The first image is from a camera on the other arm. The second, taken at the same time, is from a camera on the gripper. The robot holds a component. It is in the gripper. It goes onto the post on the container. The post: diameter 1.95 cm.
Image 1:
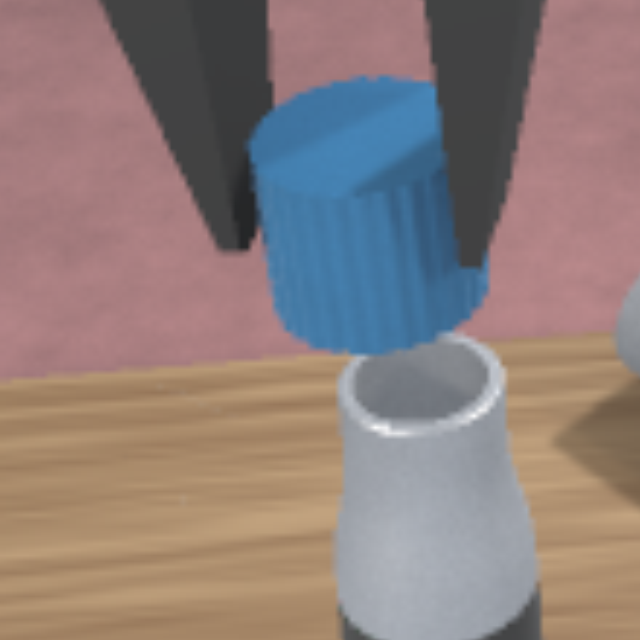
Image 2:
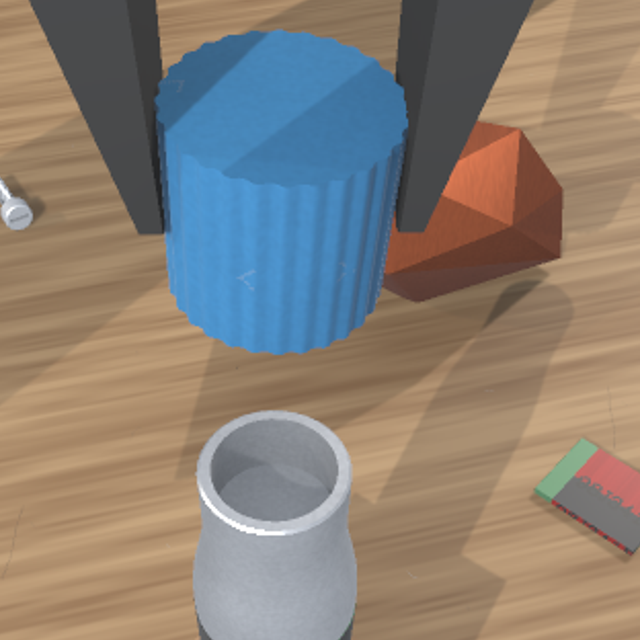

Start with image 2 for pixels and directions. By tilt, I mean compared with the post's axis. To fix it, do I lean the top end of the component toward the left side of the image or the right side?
Left side
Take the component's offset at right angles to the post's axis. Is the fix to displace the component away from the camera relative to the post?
No
